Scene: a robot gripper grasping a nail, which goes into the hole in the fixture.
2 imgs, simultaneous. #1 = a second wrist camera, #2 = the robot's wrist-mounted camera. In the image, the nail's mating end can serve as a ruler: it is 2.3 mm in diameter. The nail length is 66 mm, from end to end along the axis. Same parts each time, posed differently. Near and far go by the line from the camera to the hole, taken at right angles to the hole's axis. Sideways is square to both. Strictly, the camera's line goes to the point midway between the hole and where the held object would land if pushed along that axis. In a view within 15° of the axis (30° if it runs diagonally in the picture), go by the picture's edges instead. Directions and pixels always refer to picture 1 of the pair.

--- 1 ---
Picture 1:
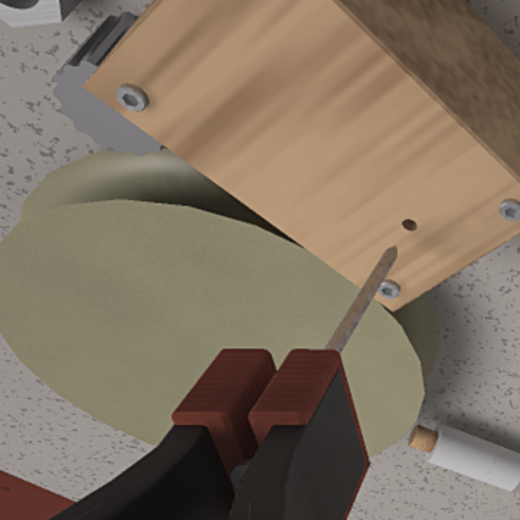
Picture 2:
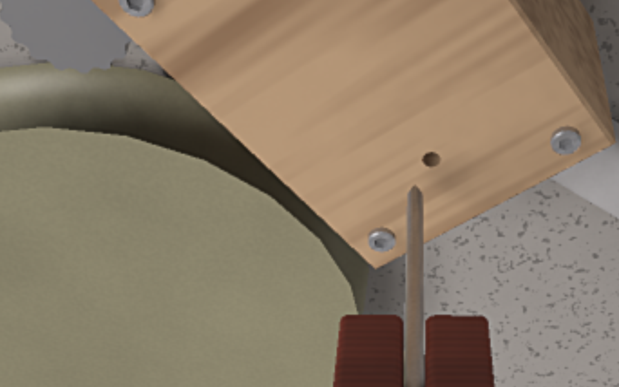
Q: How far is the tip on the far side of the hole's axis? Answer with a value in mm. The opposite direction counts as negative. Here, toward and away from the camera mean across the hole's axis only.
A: 3
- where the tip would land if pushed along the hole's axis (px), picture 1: (399, 234)
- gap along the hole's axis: 3 mm

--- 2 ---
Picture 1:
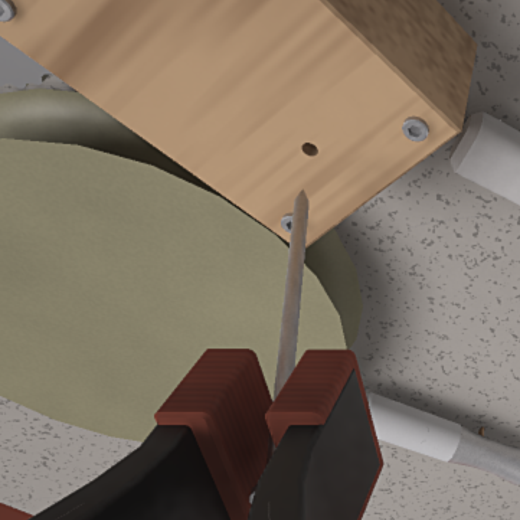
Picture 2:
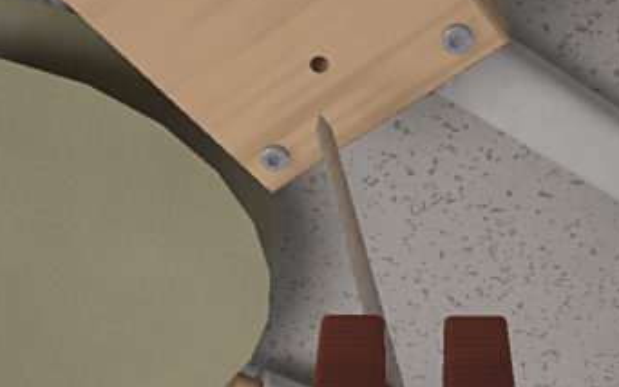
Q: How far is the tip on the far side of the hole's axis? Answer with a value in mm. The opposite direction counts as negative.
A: 2
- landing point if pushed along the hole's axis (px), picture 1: (313, 160)
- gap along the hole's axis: 9 mm

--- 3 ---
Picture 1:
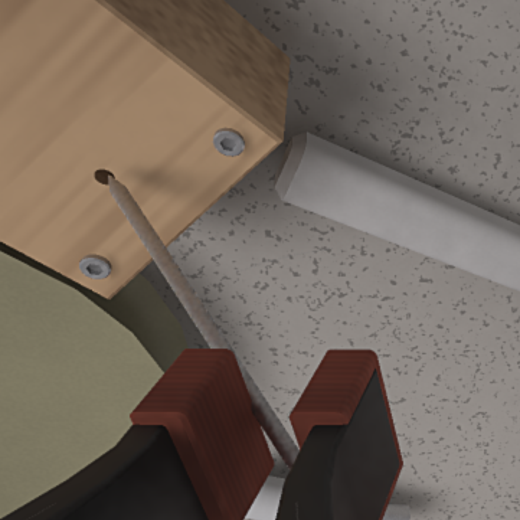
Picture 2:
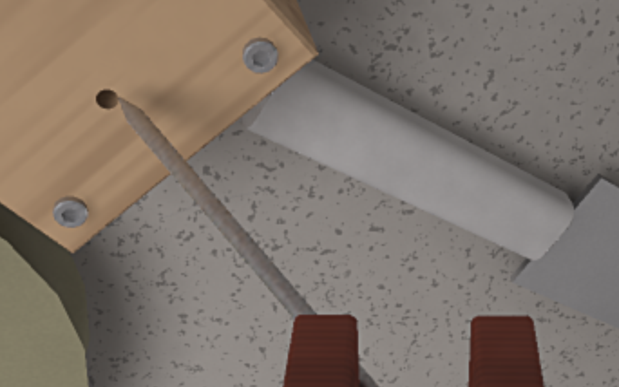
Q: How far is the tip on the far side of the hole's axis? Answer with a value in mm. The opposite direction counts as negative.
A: -2
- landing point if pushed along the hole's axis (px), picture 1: (111, 168)
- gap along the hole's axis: 2 mm

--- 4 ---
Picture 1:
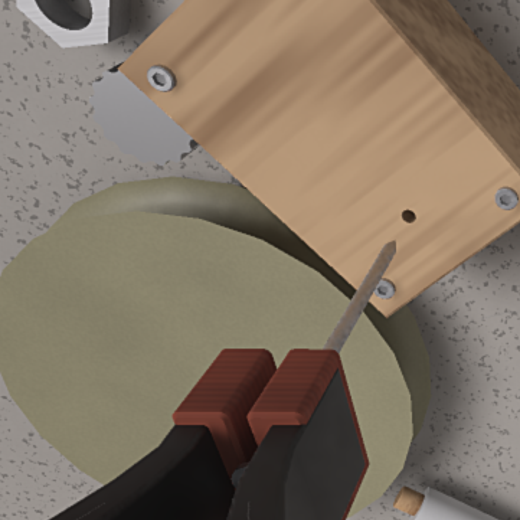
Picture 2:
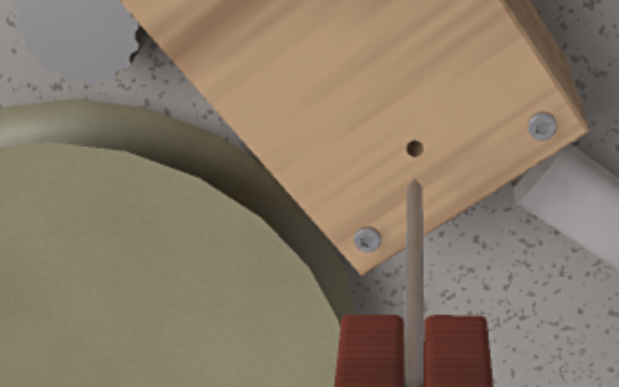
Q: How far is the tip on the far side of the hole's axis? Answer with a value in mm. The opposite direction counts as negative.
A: 0
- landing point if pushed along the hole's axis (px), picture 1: (408, 216)
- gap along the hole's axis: 11 mm
